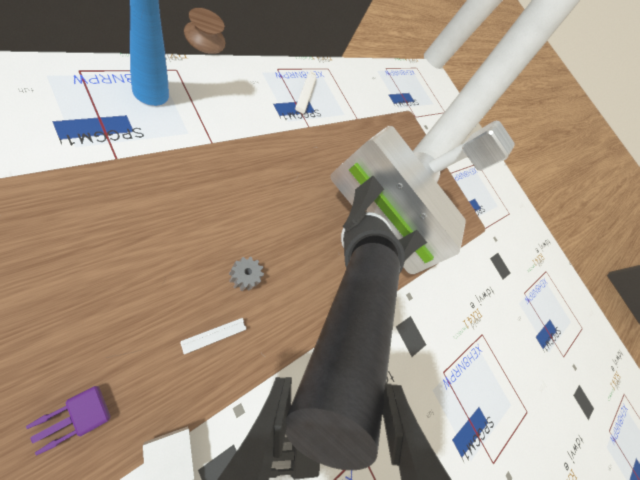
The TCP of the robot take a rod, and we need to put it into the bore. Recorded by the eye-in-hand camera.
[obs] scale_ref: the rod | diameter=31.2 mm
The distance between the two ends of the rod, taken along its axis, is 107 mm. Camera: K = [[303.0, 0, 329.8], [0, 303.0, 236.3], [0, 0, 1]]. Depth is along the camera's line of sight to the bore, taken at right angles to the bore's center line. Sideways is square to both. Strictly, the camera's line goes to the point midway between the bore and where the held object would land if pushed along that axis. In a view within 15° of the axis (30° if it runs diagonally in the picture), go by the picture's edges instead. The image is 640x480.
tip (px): (374, 265)
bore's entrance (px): (374, 259)
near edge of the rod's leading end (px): (366, 243)
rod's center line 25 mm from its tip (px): (368, 288)
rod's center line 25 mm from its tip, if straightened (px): (380, 280)
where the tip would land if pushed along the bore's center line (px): (371, 256)
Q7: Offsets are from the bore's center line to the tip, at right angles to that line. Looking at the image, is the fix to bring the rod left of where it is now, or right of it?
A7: The fix is to bring it right.
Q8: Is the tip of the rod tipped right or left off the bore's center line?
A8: right
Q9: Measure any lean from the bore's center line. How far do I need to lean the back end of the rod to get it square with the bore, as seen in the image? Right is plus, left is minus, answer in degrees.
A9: 17.5°
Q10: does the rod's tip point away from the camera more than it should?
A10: no
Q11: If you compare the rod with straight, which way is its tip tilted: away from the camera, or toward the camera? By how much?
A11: Toward the camera, 7.1 degrees
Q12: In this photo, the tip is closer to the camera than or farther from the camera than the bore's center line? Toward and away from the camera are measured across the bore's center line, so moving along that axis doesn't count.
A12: closer
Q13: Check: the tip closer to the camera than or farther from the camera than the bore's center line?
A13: closer
